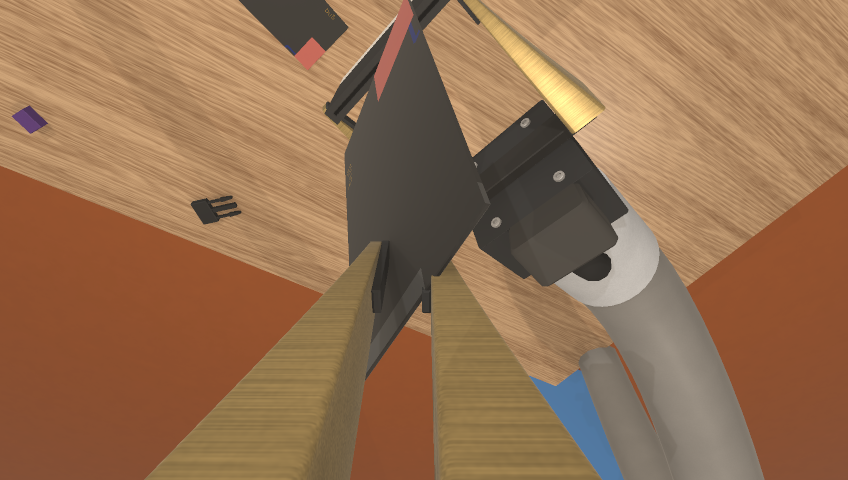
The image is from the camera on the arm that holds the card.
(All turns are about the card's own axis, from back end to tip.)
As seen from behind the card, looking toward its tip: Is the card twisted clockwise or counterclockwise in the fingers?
Clockwise
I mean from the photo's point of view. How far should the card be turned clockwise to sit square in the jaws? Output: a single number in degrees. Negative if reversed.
-25
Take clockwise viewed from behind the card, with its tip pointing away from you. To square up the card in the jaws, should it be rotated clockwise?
No
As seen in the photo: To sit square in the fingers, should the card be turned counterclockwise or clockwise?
Counterclockwise
